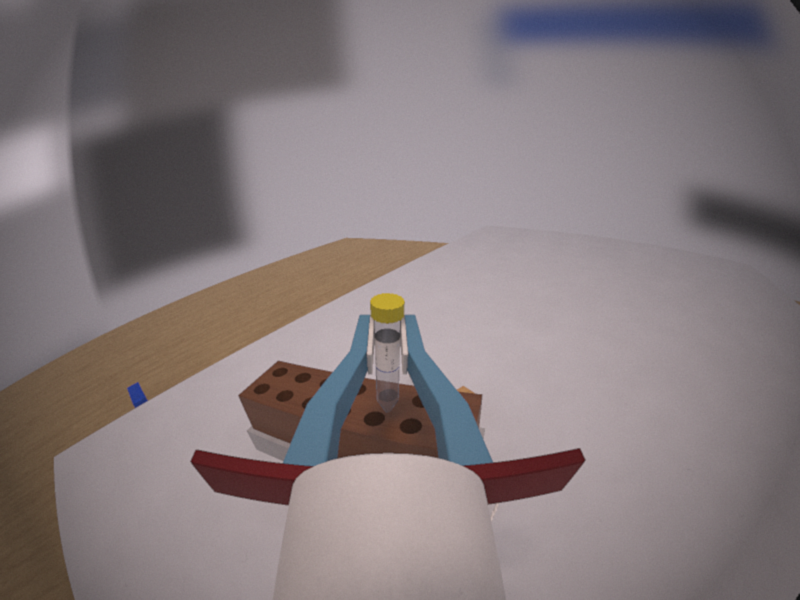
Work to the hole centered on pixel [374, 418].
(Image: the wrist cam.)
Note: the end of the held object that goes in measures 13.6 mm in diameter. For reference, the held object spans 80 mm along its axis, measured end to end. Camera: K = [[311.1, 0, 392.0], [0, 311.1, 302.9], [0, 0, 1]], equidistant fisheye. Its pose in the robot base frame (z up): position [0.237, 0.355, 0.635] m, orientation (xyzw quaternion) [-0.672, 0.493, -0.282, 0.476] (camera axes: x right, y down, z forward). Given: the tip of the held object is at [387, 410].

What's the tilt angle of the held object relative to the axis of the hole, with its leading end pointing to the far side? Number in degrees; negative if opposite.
7
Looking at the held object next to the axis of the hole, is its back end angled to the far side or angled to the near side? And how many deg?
near side, 7 deg
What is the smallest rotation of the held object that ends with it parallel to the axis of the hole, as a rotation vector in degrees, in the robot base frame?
[-7, 4, 0]
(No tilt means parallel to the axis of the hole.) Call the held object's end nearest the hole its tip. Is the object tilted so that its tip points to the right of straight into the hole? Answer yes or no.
no
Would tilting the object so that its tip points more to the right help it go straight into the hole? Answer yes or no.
yes
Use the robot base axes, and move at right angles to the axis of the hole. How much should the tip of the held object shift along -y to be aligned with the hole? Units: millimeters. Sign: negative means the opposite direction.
-8.6
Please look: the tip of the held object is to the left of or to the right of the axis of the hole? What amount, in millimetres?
right, 9.3 mm
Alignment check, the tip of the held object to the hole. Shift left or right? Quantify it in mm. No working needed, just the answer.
left, 9.3 mm
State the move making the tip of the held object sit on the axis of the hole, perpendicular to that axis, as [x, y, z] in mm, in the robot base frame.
[-3.7, 8.6, 0.0]
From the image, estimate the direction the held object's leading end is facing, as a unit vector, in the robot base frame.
[0.07, 0.13, -0.99]
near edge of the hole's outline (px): [375, 426]
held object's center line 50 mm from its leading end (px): [387, 349]
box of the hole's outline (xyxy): [363, 411, 385, 426]
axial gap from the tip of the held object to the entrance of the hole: 5.9 mm
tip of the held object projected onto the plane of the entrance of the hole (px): [388, 417]
